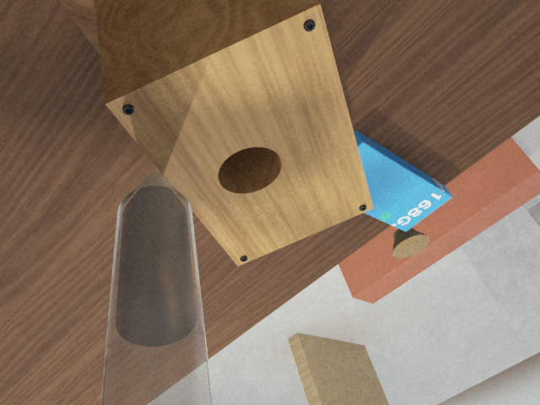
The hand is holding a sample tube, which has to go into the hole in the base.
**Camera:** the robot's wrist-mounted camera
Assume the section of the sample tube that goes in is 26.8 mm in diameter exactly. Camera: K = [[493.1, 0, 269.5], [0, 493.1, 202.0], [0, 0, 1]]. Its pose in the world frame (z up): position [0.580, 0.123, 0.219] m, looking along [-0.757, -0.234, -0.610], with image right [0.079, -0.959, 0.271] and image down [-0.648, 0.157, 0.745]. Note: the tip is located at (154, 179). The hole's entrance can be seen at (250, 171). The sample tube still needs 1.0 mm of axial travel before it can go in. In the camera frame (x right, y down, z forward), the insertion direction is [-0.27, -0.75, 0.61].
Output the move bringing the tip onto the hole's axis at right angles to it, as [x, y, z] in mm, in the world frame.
[-4.6, -40.3, 0.0]
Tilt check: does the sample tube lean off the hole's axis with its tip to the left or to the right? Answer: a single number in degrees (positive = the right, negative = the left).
3
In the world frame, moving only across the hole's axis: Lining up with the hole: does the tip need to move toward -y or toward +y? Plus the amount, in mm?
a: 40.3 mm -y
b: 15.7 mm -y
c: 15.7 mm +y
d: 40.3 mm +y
a
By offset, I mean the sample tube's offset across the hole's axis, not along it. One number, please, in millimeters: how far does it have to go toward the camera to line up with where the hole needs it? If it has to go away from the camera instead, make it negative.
-10.8 mm
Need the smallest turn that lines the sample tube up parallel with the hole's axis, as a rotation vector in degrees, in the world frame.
[5, -13, 0]
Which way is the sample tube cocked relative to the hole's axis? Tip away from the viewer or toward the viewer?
away
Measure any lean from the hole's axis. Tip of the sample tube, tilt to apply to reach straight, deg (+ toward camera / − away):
14°
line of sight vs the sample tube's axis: 34°
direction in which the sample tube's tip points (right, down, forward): [-0.19, -0.59, 0.78]
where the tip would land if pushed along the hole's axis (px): (154, 177)
